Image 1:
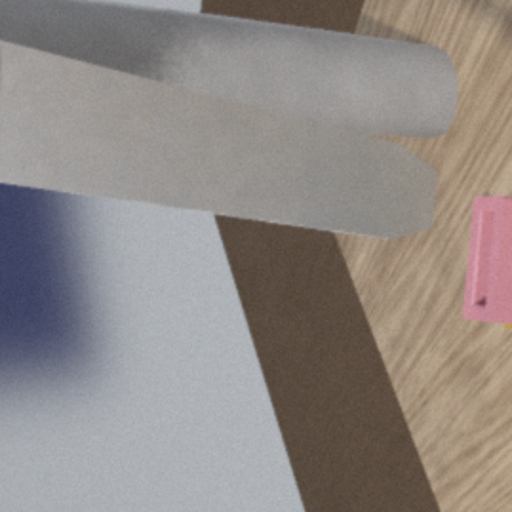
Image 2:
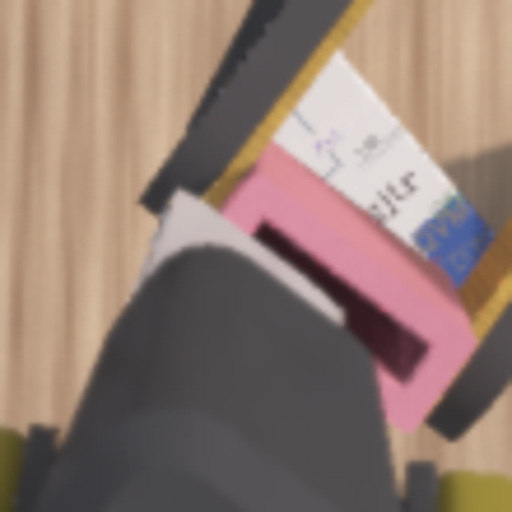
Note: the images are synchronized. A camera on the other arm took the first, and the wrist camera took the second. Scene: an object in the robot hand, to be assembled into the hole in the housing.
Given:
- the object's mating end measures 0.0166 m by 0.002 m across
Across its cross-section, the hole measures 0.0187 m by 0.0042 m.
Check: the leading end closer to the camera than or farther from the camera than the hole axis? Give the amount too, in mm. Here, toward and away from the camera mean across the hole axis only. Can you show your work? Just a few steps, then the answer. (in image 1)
Leading end at (433, 199), hole at (482, 258)
Gap along the axis ≈ 12.9 mm
Pushed straight in, it lands at (490, 211)
Its miss has a component of 0.3 px closer to the camera
Scale that way ≈ 2.91 px/mm
Offset = 0.3 / 2.91 = 0.1 mm
Final answer: 0.1 mm closer
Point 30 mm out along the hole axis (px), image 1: (335, 237)
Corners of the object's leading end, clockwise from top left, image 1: (434, 172), (437, 171), (432, 228), (429, 228)
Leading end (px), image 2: (253, 247)
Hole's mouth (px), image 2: (332, 303)
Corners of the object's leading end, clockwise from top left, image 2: (208, 205), (306, 279), (299, 289), (200, 215)
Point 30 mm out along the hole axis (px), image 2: (337, 359)
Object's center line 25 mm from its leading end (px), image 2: (249, 289)
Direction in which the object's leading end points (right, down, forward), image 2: [-0.04, 0.10, 0.99]
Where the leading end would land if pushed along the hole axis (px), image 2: (255, 229)
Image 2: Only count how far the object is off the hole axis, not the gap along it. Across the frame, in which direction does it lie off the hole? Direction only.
left
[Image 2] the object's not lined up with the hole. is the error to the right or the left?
to the left
